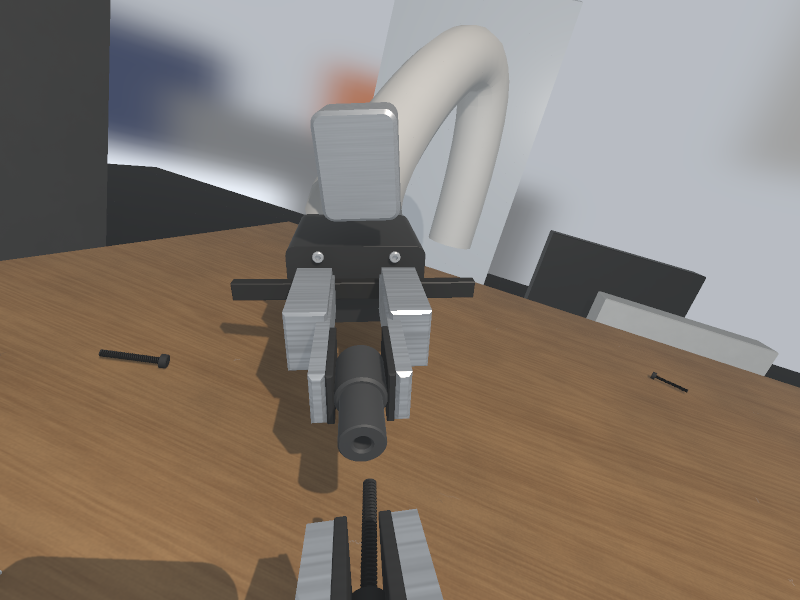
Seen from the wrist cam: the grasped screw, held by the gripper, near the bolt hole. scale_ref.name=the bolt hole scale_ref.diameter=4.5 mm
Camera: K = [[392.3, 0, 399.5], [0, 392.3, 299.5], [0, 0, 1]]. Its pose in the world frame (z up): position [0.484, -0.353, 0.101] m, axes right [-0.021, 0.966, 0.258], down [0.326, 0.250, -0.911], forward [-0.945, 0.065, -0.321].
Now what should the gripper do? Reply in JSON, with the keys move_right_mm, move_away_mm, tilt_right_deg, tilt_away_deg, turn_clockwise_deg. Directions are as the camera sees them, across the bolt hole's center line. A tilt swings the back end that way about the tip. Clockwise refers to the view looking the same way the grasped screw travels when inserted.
{"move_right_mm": -1.3, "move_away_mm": 1.4, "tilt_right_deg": 3, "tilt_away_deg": -2, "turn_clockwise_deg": 0}

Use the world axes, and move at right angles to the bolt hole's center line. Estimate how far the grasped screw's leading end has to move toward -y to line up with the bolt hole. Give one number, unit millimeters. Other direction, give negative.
+0.9

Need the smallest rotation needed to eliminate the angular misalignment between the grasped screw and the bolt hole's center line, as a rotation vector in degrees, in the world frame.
[1, -2, 2]

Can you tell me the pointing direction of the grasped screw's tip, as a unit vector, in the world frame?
[-0.99, -0.12, 0.12]
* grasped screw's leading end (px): (369, 482)
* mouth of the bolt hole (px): (362, 444)
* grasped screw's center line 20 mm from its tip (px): (368, 586)
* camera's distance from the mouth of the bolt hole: 10.2 cm
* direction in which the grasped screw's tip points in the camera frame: [-0.06, -0.46, 0.89]
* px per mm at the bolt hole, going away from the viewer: 3.1

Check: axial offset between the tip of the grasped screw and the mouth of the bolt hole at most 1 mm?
no
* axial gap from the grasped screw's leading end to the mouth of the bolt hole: 12.0 mm
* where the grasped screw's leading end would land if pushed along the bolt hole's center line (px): (367, 440)
